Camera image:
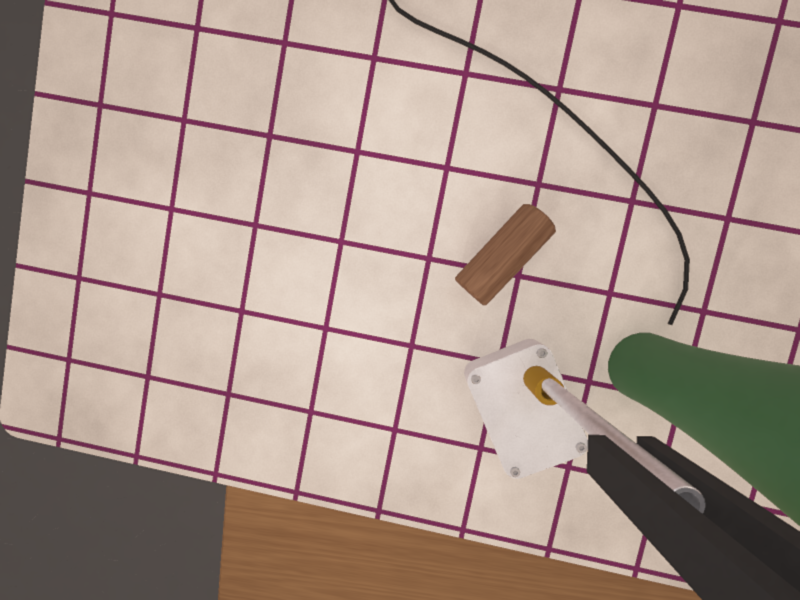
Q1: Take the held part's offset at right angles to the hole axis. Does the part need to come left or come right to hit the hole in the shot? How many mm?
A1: Right, 2.6 mm
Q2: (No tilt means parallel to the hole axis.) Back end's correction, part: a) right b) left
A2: a
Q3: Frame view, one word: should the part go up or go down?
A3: down
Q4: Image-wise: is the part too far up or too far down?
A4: Too far up
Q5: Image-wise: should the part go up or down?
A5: Down
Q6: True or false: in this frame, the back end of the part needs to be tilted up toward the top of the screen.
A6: False
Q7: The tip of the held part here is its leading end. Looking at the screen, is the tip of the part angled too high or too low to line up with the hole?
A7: Too low
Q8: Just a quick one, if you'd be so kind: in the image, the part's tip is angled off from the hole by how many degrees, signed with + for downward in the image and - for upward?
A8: +4.4°
